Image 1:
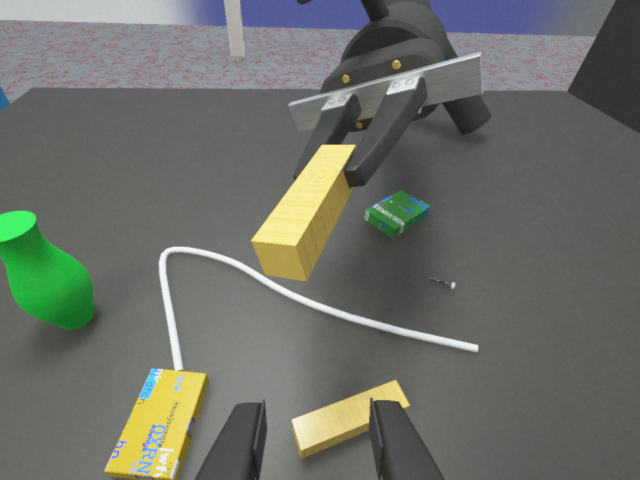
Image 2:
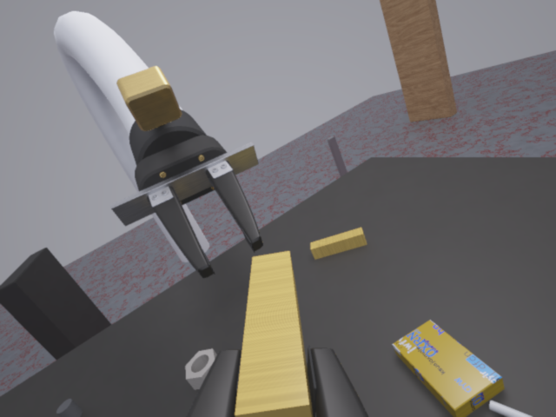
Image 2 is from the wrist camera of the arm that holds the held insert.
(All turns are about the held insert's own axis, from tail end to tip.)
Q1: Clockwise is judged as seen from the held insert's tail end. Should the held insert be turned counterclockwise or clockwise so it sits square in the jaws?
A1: Clockwise
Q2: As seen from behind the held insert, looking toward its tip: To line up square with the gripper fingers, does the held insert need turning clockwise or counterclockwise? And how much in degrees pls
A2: 9° clockwise
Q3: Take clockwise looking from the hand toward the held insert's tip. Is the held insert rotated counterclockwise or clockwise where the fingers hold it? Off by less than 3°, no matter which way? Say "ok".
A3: Counterclockwise
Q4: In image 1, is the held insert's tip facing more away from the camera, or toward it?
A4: Toward
